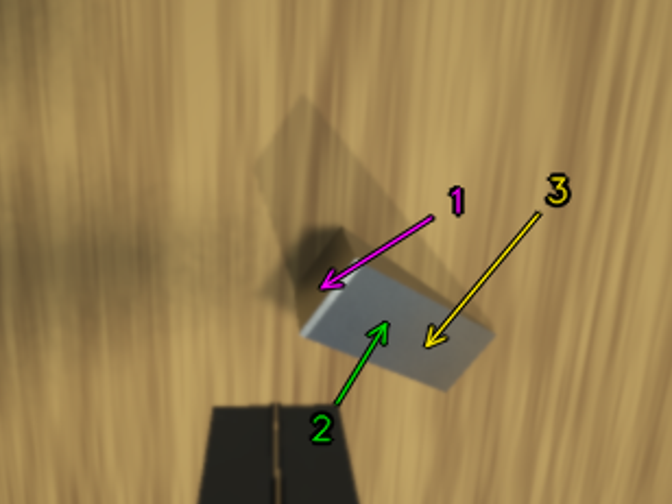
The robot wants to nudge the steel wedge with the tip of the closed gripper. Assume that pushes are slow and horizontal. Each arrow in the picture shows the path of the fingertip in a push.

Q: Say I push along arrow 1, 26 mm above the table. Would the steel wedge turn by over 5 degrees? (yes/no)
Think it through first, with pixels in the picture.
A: The push goes from (431, 218) to (322, 287).
In the picture, it goes mostly left.
The center of mass is at (378, 309). Projected to the push's height, it's at (384, 321).
The push's line passes above the center of mass.
Pushing left, above the center of mass, turns it counterclockwise.
Answer: yes
